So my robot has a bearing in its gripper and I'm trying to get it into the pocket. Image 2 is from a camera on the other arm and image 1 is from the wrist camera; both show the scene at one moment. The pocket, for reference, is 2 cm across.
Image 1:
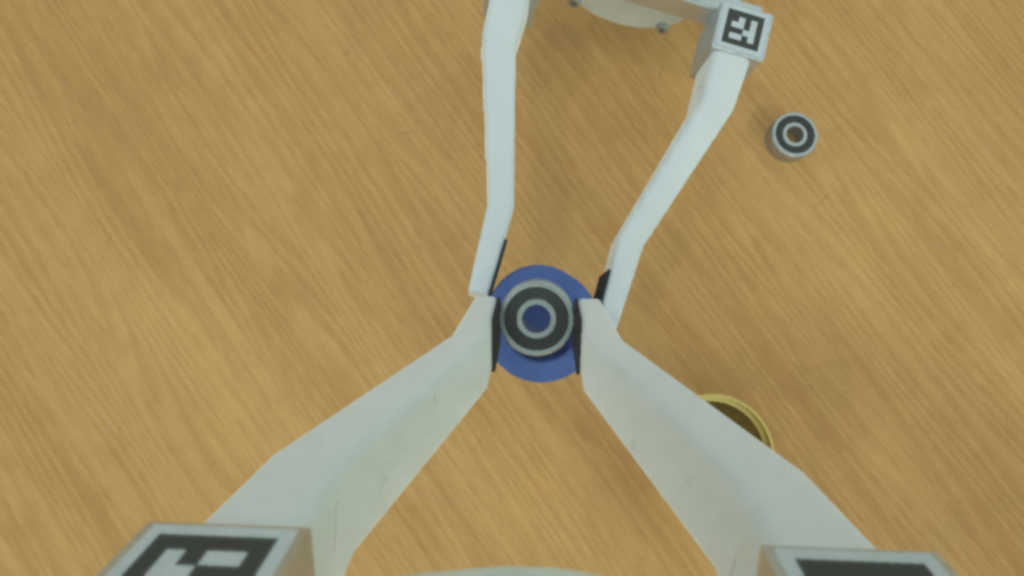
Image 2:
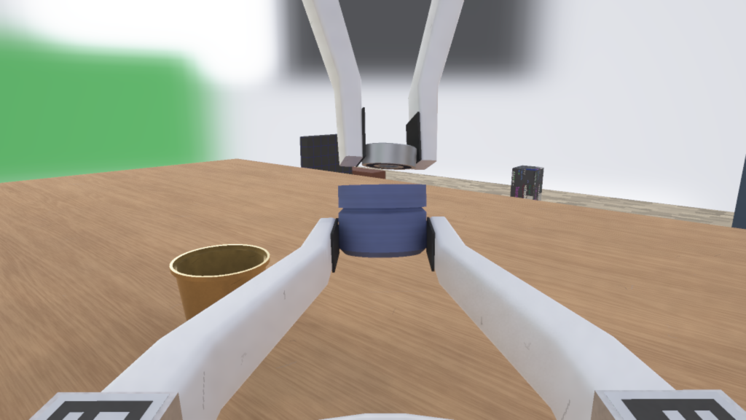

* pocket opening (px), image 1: (541, 325)
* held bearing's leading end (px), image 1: (537, 314)
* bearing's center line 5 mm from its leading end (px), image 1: (536, 317)
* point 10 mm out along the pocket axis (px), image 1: (543, 331)
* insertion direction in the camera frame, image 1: [0.00, -0.07, 1.00]
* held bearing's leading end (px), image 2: (388, 166)
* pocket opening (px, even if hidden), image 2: (382, 185)
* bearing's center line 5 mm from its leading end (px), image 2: (389, 152)
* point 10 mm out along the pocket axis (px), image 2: (381, 157)
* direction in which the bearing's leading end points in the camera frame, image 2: [-0.06, 1.00, -0.03]
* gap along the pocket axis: 6.5 mm
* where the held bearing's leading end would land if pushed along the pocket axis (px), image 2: (388, 185)
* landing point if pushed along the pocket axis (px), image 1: (536, 311)
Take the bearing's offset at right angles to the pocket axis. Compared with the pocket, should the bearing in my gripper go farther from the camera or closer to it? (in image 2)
It should go farther from the camera.
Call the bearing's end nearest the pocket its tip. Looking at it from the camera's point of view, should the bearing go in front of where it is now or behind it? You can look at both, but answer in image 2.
behind
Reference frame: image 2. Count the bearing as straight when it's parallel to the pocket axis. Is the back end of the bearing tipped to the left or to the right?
right
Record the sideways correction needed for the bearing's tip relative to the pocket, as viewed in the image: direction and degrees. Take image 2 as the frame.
Right, 3.8°
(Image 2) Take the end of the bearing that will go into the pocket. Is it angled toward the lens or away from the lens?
Toward the lens
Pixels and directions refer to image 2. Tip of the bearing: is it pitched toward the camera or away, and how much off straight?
Toward, 3.0°
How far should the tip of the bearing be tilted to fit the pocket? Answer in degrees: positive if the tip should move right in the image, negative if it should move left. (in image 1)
-4.5°
